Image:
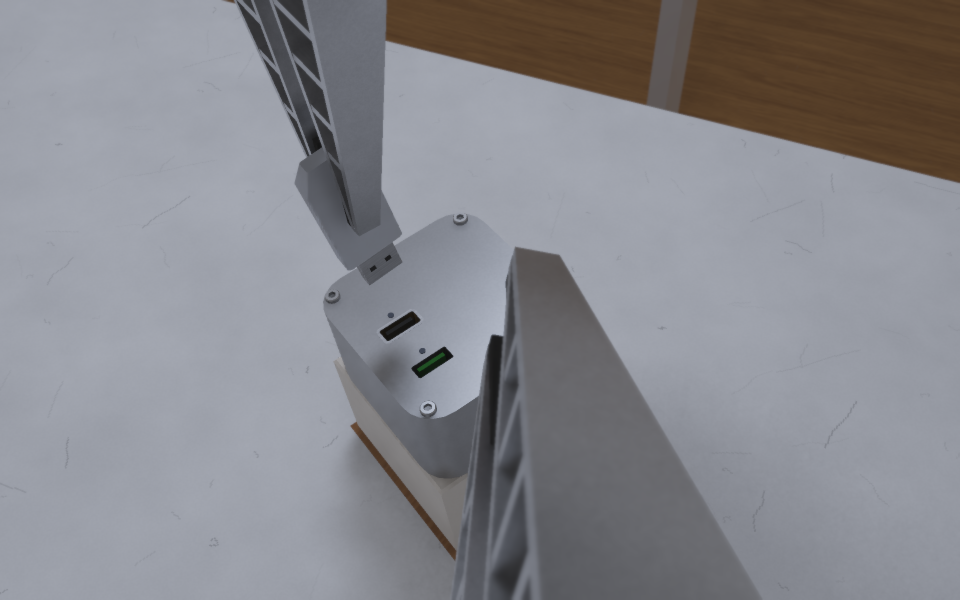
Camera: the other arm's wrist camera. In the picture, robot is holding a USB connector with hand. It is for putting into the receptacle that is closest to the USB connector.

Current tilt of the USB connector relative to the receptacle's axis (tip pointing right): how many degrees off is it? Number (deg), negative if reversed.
7
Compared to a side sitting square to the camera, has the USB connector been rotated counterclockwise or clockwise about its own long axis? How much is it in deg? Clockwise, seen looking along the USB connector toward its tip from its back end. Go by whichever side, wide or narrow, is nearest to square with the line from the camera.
10 deg counterclockwise
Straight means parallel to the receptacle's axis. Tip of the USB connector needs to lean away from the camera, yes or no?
No
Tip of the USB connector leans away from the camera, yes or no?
Yes
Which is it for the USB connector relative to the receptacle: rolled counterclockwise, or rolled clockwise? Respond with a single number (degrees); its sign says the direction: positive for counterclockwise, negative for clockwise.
-2
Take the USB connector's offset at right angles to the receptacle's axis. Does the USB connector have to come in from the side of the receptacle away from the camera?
Yes
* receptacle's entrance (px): [400, 326]
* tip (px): [382, 269]
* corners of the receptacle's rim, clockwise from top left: [378, 331], [412, 310], [421, 320], [387, 342]
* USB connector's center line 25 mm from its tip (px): [355, 218]
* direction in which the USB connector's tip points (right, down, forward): [0.23, 0.55, 0.80]
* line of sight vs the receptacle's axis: 39 deg
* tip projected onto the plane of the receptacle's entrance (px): [397, 322]
